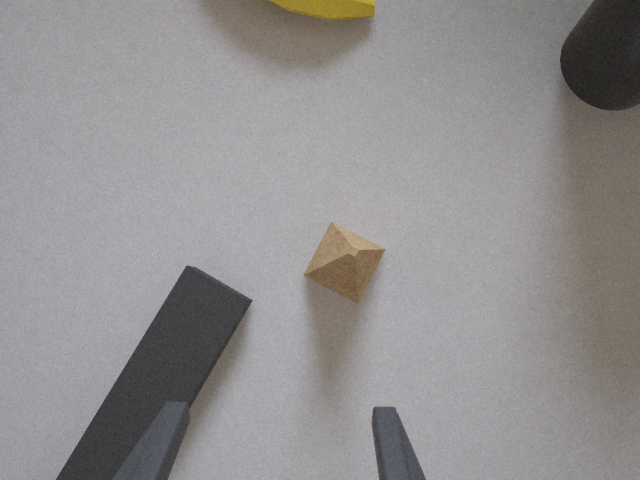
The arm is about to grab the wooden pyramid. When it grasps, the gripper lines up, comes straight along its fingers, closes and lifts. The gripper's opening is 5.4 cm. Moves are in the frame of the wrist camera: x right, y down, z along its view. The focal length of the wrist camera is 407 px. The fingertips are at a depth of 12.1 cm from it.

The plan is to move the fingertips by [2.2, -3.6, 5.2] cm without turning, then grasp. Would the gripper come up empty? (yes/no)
yes
